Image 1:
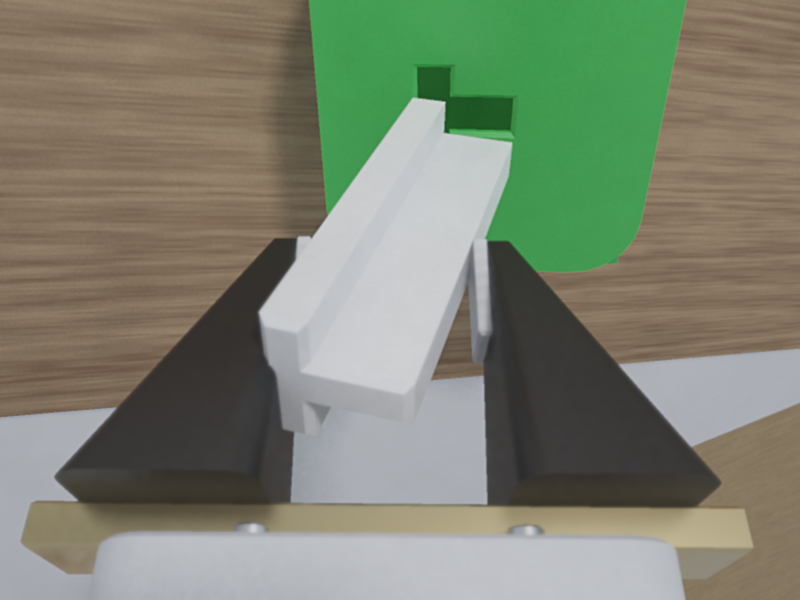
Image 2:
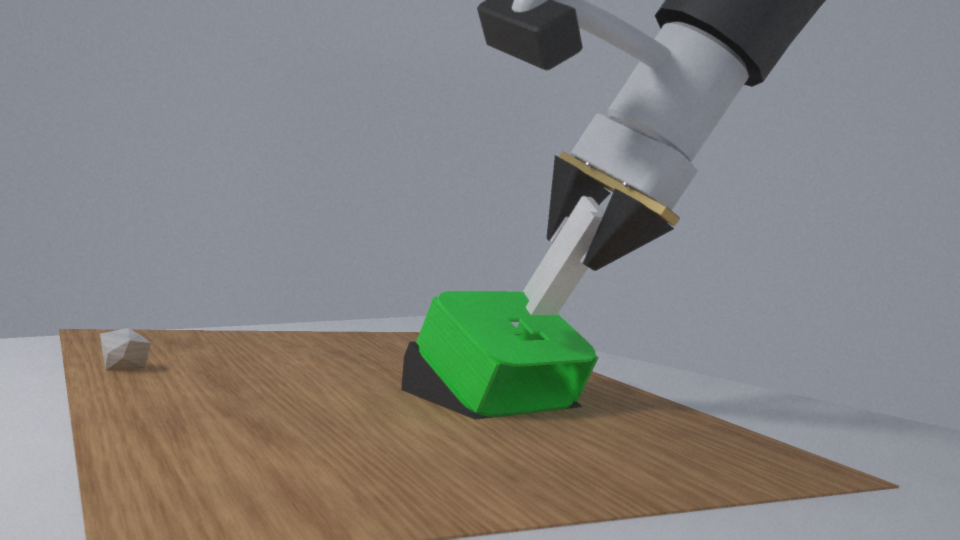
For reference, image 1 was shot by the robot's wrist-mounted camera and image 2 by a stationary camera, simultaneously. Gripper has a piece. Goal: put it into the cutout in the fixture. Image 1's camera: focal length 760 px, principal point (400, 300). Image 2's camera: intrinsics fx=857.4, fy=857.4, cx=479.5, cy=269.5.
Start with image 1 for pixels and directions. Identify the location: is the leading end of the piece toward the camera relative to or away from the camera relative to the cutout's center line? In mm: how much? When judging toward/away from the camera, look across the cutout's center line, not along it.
toward, 0.4 mm

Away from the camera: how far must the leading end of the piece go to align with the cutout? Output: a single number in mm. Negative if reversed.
0.4

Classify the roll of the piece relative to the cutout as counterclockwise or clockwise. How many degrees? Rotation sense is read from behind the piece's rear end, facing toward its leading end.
clockwise, 2°

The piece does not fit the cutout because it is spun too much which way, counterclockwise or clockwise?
clockwise

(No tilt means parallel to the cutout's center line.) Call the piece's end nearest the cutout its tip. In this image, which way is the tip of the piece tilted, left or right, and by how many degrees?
Right, 11 degrees

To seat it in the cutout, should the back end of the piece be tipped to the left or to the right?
right

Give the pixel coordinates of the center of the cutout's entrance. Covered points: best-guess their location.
(464, 116)

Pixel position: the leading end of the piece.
(461, 150)

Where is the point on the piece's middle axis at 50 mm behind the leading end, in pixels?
(395, 278)

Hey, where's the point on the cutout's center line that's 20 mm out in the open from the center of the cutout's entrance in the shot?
(461, 153)

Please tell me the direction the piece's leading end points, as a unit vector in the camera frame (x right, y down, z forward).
[0.28, -0.58, 0.77]

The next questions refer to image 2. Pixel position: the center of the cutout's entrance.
(524, 329)

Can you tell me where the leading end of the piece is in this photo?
(534, 304)

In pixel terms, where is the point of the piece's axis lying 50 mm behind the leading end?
(573, 244)

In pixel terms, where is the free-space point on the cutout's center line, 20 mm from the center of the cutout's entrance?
(535, 302)

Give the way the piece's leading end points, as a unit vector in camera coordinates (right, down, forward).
[-0.43, 0.74, 0.51]

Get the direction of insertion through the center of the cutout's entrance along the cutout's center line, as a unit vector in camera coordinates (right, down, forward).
[-0.34, 0.86, 0.39]

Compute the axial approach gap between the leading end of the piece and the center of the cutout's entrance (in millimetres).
19.1 mm

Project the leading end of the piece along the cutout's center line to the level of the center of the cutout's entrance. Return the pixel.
(524, 329)

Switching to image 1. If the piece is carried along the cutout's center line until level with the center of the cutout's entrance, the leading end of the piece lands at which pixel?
(464, 114)
